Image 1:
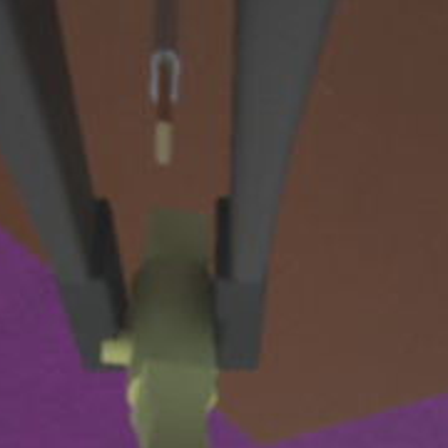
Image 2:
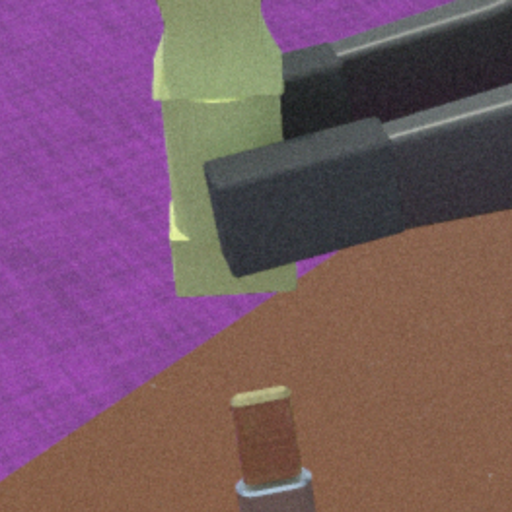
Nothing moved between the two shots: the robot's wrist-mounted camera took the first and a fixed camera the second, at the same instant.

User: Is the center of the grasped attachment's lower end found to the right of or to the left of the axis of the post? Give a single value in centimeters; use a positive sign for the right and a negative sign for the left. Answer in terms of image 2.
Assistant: -0.1

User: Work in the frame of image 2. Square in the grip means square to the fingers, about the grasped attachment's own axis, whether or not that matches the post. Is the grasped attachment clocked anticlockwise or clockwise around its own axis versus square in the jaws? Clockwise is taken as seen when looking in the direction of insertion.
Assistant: clockwise

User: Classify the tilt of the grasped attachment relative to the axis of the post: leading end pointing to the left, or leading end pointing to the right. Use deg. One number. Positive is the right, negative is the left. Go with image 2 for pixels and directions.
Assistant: -2.9

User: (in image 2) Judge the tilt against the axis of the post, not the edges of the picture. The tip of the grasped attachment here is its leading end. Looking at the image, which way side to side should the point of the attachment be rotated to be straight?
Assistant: Right

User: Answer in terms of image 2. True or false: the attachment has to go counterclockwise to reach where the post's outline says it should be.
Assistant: True.

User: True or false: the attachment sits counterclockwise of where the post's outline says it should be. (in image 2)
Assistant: False.

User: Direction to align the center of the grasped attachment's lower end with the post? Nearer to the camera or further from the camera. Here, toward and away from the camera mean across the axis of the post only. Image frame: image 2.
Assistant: further

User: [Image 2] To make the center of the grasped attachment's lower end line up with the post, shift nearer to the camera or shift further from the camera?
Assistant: further
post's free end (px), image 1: x=163, y=146
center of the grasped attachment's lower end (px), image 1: x=172, y=246
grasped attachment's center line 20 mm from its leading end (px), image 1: x=172, y=325
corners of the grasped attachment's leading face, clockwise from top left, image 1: x=150, y=203, x=211, y=214, x=191, y=284, x=137, y=276
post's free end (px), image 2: x=259, y=392
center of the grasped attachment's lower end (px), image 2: x=236, y=274
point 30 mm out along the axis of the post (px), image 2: x=237, y=245
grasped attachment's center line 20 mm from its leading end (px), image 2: x=226, y=167
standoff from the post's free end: 2.6 cm
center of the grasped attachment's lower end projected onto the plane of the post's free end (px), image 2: x=256, y=401
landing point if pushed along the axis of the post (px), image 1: x=173, y=150
